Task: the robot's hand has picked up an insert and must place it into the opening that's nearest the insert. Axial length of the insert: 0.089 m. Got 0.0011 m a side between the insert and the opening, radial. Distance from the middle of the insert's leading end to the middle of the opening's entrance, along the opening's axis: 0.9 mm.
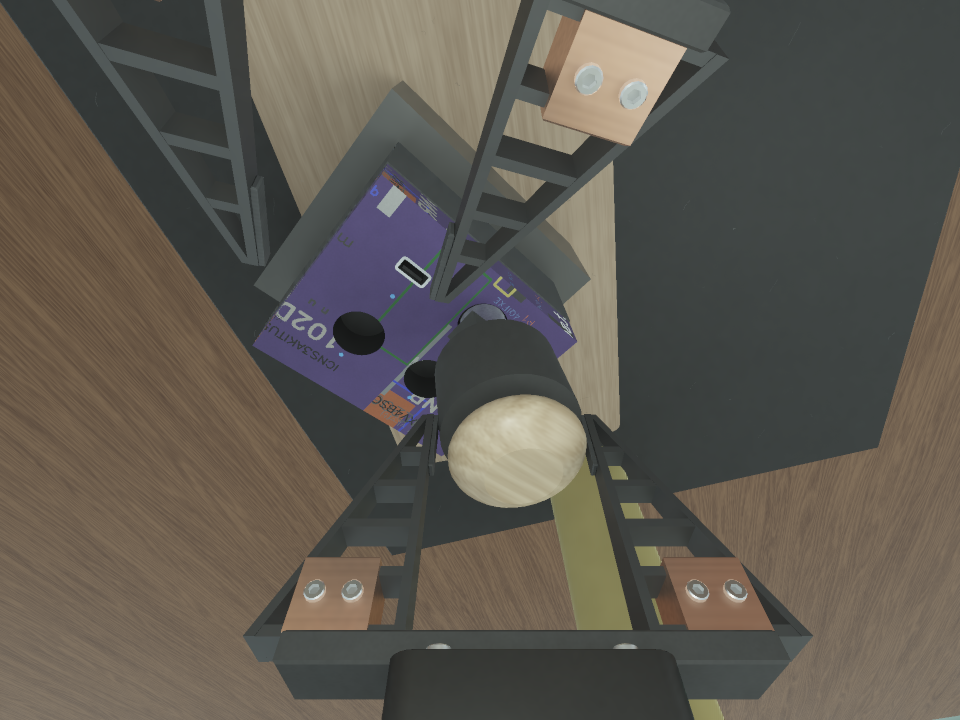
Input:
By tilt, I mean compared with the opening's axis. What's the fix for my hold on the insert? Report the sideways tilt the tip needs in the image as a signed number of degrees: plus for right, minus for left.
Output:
4.6°

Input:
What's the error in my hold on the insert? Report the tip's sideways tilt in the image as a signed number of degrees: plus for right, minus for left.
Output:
-4.6°

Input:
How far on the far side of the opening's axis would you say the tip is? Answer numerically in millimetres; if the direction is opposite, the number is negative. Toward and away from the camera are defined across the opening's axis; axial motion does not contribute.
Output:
-1.8

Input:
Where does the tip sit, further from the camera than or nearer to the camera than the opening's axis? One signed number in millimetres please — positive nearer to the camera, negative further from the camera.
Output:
1.8

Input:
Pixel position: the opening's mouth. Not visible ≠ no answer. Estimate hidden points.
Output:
(482, 326)

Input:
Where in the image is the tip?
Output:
(482, 323)

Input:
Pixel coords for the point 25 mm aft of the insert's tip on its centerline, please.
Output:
(490, 354)

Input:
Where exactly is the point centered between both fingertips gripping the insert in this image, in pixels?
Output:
(508, 419)

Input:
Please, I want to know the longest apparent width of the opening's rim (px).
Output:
51 px

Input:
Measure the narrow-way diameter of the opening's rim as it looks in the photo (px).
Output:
44 px

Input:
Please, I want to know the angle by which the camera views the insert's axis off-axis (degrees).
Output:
30.6°

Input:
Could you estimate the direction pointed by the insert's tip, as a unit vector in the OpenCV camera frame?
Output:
[-0.13, -0.56, 0.82]

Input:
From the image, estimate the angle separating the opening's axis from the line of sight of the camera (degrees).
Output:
30.4°

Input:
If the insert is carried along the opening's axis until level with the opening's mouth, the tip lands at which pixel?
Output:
(482, 322)
